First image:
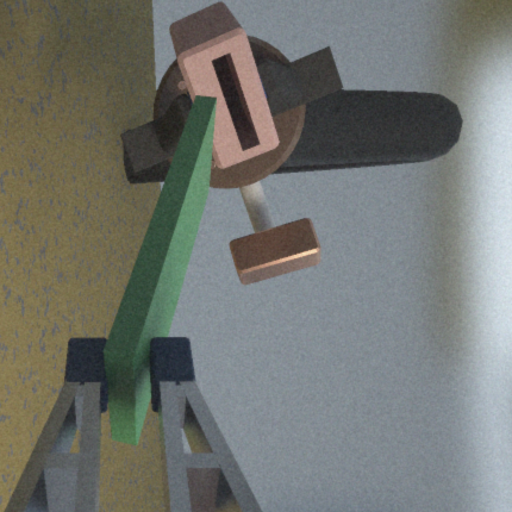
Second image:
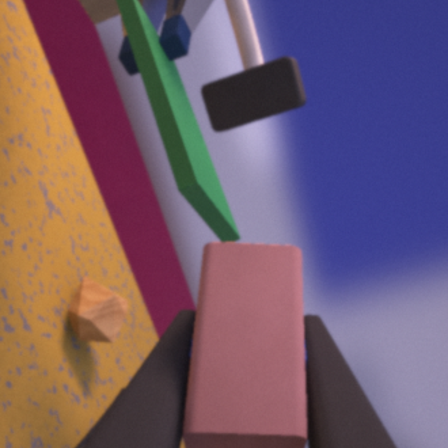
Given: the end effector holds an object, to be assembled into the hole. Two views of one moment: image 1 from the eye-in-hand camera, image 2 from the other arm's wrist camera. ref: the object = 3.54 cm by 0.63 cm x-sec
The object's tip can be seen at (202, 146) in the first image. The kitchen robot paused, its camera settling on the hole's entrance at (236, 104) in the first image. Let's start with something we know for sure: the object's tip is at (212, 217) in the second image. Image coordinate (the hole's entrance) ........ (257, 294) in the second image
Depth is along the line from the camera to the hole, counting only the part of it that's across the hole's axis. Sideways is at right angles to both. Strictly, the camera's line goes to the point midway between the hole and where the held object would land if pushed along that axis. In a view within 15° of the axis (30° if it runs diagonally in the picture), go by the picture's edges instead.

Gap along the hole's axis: 32.7 mm
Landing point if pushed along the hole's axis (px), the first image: (193, 112)
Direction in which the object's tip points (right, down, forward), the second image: [0.32, 0.85, -0.42]
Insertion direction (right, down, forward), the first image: [0.01, -0.56, 0.83]
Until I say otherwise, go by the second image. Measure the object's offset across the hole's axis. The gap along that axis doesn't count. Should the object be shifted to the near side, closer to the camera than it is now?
Yes
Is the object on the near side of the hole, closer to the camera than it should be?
No
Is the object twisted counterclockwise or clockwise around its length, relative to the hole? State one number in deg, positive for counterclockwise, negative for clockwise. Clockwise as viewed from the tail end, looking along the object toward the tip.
-23
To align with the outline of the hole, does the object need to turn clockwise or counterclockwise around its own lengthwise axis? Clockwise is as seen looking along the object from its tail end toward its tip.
Counterclockwise
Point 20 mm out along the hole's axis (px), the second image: (259, 241)
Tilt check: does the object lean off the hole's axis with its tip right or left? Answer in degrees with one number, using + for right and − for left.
20
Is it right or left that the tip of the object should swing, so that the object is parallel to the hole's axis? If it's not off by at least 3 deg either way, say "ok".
Left
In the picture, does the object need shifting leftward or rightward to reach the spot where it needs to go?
It needs shifting rightward.
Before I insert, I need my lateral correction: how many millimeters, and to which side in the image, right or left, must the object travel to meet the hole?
15.0 mm, right
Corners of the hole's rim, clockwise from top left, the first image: (211, 60), (230, 52), (260, 144), (242, 151)
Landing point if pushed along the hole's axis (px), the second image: (204, 299)
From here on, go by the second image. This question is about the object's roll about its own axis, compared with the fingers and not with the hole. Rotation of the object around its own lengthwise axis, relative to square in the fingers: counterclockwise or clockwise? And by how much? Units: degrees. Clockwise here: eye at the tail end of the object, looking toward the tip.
Counterclockwise, 2 deg
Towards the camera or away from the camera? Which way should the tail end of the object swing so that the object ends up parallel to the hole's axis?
Away
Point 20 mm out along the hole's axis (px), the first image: (245, 123)
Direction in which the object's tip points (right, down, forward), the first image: [0.27, -0.72, 0.64]
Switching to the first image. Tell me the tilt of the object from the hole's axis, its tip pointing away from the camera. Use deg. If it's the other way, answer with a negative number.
-6
